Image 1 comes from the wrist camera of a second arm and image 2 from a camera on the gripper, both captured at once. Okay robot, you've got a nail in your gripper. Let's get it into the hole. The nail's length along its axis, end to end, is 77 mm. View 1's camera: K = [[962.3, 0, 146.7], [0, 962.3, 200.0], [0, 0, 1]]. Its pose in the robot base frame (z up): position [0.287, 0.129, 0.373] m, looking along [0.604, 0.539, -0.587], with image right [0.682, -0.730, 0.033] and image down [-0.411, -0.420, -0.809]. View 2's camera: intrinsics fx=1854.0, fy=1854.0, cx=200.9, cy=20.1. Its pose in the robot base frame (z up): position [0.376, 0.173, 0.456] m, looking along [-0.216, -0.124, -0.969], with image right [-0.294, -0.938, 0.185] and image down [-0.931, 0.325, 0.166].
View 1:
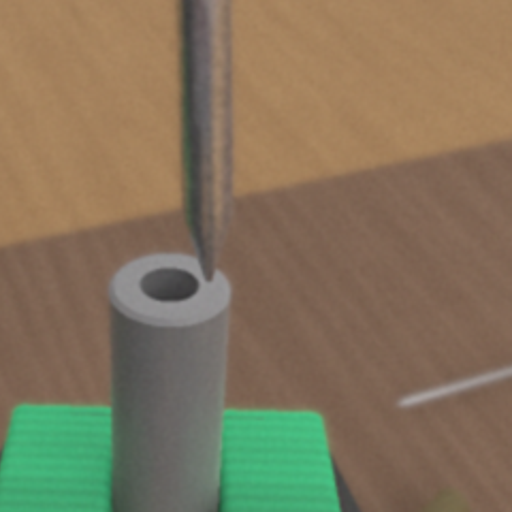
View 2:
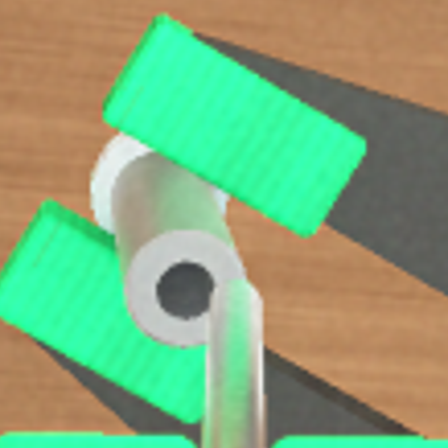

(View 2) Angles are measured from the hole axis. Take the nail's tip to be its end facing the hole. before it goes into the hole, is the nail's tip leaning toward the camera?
no
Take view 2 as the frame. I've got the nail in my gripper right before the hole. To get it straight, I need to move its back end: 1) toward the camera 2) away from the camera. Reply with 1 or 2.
2
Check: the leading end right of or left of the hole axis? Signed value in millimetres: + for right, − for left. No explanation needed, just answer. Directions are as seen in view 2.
+3.6
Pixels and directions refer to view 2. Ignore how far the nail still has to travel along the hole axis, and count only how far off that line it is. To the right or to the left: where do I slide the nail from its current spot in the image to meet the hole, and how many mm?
To the left, 3.6 mm
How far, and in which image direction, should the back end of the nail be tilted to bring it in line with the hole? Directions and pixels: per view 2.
6° to the right
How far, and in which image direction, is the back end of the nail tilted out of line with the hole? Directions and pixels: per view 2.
6° to the left
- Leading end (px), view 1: (208,280)
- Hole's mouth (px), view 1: (169,284)
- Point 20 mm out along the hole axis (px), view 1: (174,27)
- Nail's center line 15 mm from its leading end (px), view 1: (205,77)
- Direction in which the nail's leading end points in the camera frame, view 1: [0.04, 0.91, 0.42]
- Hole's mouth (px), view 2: (186,290)
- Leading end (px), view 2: (235,281)
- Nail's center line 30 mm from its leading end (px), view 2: (233,429)
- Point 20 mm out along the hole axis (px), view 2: (211,381)
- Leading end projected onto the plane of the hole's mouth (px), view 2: (232,273)
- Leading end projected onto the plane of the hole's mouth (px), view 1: (207,303)
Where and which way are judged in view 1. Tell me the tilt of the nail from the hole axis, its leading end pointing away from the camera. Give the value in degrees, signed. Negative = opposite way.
-5
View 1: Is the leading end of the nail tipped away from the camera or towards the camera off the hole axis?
Towards
